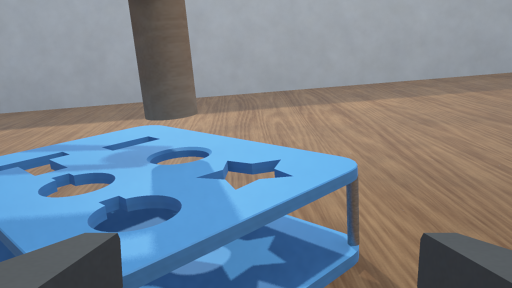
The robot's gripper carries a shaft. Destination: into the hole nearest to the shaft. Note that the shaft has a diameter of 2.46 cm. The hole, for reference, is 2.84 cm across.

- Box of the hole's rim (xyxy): [149, 147, 208, 163]
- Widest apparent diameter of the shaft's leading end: 53 px
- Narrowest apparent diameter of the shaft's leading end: 8 px
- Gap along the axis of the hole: 19.6 mm

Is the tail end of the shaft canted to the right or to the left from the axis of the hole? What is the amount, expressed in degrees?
0°
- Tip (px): [171, 115]

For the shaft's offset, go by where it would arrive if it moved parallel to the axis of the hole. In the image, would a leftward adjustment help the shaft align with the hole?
No
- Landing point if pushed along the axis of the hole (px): [176, 155]
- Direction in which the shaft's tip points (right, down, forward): [0.08, 0.97, 0.24]
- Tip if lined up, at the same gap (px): [174, 115]
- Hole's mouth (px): [179, 155]
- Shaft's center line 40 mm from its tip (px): [160, 28]
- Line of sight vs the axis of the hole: 76°
